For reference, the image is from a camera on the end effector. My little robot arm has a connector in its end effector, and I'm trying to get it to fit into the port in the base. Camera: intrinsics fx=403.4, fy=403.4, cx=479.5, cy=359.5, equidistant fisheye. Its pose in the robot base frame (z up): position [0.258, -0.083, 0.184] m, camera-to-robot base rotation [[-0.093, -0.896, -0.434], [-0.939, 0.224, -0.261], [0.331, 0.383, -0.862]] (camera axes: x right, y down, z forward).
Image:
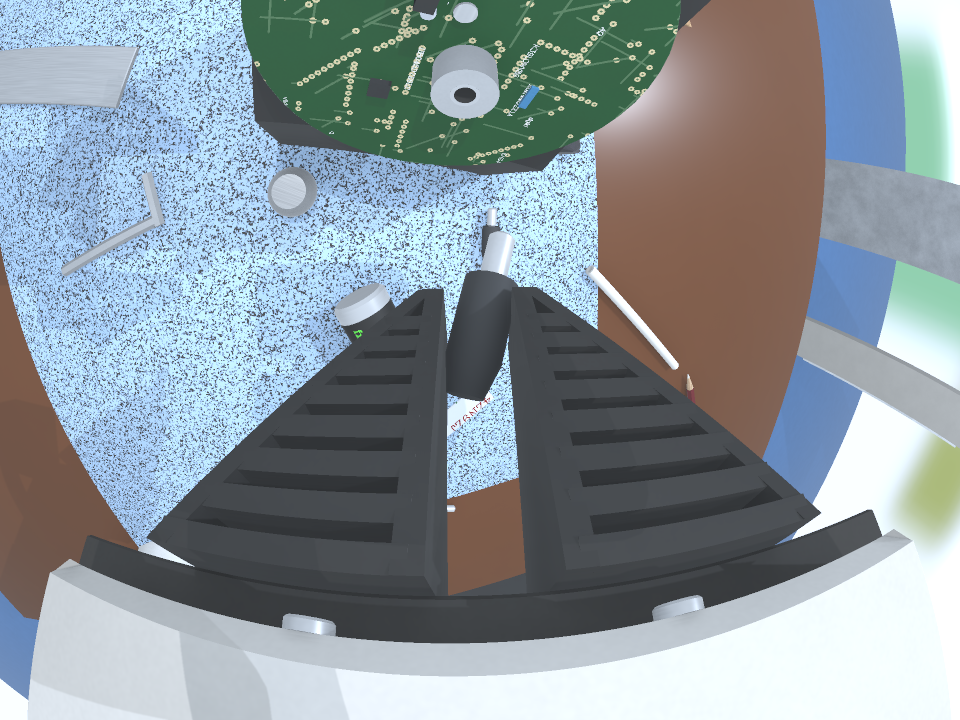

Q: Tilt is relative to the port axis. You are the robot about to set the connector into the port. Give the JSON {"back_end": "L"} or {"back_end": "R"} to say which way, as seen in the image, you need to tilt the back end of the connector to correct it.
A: {"back_end": "R"}
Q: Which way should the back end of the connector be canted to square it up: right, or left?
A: It should be canted right.
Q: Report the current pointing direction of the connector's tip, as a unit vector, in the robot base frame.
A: [0.74, -0.48, -0.47]
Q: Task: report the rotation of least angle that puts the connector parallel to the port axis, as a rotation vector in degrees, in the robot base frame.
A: [9, 3, 11]
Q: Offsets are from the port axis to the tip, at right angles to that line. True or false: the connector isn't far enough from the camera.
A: False
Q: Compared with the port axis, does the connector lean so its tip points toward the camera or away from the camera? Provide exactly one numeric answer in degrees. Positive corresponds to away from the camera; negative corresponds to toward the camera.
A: 1
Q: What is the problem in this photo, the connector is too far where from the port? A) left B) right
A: B
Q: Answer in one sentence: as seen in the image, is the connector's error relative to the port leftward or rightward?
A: Its error is rightward.
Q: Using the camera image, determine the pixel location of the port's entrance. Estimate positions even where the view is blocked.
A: (465, 95)
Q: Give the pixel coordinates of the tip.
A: (502, 235)
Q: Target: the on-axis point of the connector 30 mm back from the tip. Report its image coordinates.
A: (469, 376)
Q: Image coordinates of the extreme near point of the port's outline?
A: (464, 87)
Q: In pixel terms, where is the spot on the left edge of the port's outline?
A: (453, 96)
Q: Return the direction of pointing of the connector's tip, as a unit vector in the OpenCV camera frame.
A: [0.22, -0.95, 0.21]
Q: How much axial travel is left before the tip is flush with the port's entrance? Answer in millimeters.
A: 43.7 mm
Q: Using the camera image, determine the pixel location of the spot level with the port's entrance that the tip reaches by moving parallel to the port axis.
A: (493, 97)
